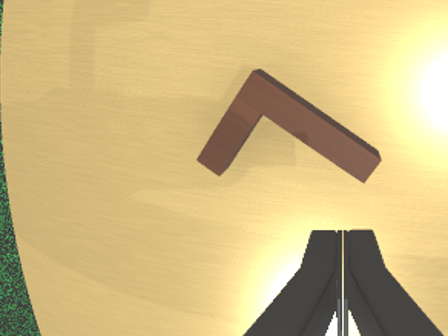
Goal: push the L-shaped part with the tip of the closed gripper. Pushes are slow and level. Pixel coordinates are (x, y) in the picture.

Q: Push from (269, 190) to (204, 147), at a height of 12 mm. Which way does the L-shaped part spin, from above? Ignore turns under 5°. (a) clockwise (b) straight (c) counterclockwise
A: a
